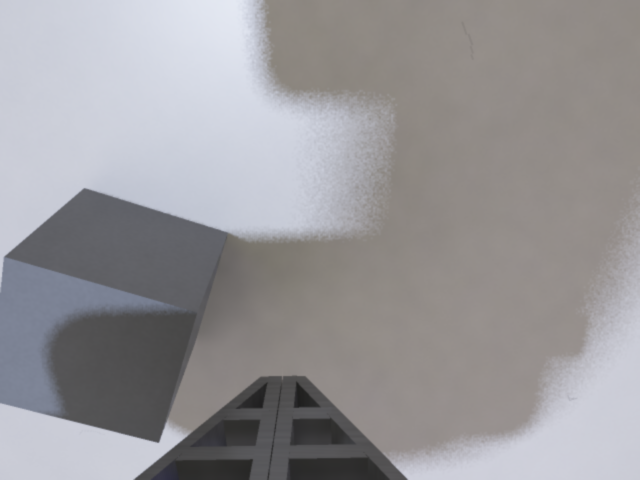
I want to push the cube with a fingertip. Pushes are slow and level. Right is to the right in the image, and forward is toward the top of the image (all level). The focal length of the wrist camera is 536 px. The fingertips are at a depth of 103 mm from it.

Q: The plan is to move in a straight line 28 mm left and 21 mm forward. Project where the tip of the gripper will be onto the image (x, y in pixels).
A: (120, 295)

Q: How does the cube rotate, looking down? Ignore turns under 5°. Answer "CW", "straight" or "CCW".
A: CCW

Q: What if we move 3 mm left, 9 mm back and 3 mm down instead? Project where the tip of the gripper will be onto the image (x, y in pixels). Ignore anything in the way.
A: (269, 415)
